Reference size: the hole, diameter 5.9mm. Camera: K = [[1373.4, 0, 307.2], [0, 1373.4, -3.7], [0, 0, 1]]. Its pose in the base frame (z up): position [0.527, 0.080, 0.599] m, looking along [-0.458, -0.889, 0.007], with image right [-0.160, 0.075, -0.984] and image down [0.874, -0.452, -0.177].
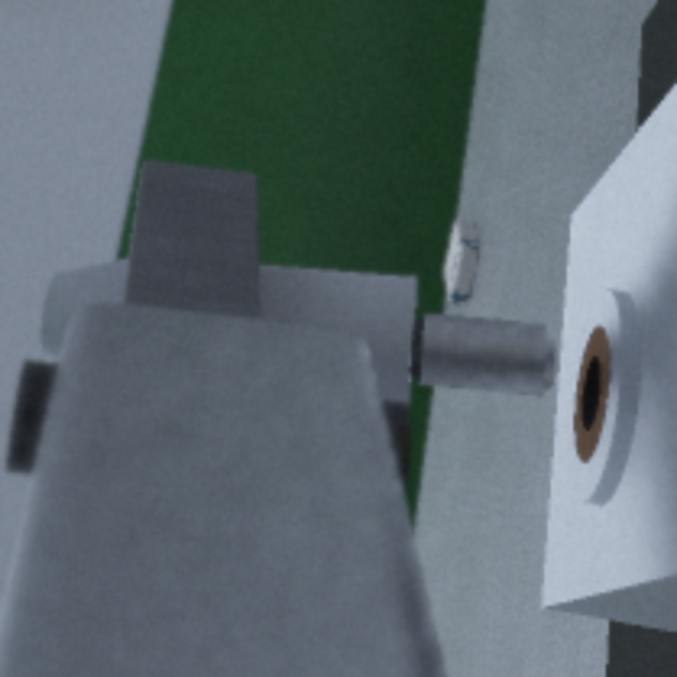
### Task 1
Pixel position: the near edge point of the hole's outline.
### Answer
[600, 395]

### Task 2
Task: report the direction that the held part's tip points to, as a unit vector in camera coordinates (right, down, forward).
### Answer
[0.99, 0.06, -0.11]

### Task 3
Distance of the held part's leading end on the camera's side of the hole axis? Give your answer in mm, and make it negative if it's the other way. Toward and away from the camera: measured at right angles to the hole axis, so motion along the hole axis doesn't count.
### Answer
3.7

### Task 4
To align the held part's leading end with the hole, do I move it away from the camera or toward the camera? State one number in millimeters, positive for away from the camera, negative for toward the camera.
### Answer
3.7

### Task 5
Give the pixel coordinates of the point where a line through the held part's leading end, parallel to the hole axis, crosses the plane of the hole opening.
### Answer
[606, 370]

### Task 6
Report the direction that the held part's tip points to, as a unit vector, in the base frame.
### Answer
[-0.06, 0.14, -0.99]

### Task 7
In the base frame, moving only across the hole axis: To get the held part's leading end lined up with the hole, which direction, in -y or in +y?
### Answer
-y

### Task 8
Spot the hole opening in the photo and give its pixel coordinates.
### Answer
[591, 393]

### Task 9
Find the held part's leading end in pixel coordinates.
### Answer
[553, 360]

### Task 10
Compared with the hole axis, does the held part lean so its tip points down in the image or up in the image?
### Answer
up

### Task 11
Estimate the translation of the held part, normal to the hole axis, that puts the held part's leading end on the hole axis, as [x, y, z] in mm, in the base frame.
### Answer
[1.0, -4.1, 0.0]

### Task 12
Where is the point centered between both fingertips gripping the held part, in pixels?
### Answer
[181, 290]

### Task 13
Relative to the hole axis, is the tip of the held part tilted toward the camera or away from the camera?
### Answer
toward

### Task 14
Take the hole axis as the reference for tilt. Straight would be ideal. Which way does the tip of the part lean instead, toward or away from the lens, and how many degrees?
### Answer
Toward the lens, 7°

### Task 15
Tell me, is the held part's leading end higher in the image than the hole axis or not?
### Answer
yes

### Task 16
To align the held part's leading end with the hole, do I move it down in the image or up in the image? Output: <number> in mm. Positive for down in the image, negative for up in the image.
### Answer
1.9
